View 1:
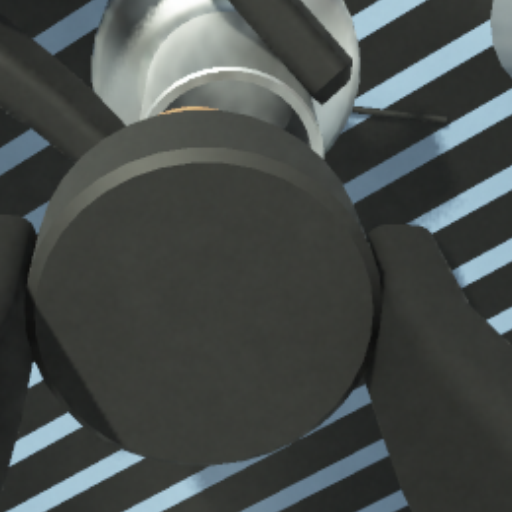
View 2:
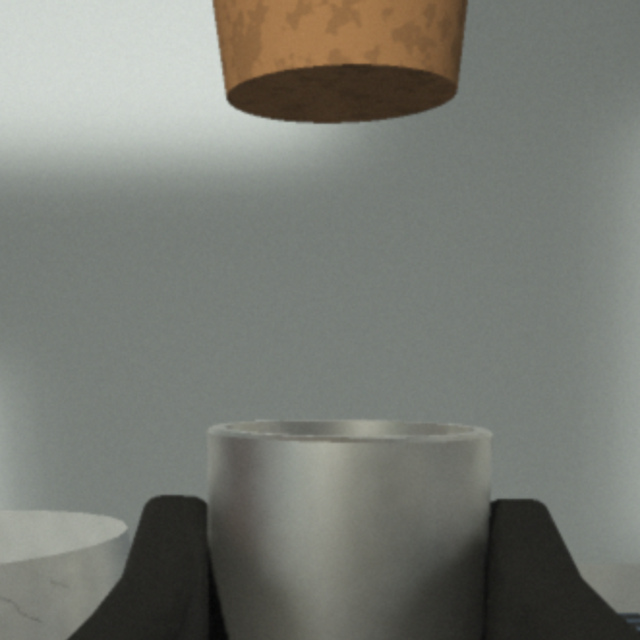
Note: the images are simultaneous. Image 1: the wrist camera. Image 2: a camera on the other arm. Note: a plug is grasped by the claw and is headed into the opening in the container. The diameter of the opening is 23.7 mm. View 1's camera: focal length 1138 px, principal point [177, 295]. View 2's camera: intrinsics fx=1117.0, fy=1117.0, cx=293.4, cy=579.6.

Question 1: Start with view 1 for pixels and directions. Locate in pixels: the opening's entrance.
[228, 161]
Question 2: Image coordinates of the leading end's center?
[193, 185]
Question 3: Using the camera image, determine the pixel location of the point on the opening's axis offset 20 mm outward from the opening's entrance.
[230, 215]
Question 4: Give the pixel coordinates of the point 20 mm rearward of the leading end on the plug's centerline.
[198, 255]
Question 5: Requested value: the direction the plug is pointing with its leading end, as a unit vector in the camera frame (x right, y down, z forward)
[-0.01, -0.44, 0.90]
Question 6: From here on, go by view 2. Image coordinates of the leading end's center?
[341, 96]
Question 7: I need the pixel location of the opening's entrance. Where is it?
[349, 427]
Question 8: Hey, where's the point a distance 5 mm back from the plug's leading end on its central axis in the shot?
[340, 32]
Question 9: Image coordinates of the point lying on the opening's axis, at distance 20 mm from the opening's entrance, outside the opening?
[353, 208]
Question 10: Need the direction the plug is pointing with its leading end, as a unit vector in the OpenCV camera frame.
[0.02, 0.99, 0.17]
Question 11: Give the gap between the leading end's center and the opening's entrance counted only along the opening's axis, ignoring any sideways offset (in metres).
0.028 m
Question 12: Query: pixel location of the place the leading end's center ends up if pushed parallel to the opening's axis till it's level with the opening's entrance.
[335, 433]
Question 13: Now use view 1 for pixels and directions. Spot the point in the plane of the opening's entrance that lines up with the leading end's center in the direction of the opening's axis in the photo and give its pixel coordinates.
[196, 113]
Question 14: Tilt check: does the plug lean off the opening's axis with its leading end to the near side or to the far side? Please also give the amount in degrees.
0°
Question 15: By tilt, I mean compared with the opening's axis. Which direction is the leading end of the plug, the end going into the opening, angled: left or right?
left
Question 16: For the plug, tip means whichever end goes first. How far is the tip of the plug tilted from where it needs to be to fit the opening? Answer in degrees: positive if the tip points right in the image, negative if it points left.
-2°
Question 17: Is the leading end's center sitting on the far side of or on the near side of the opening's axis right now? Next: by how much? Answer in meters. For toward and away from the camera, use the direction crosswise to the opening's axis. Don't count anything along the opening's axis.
Near side, 0.007 m
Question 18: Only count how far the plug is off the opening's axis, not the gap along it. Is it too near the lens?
Yes
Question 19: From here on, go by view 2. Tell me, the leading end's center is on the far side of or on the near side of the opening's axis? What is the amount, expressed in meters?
Near side, 0.008 m
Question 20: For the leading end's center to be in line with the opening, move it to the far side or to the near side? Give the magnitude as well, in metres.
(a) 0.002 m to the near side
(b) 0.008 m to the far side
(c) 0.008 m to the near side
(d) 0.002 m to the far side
b
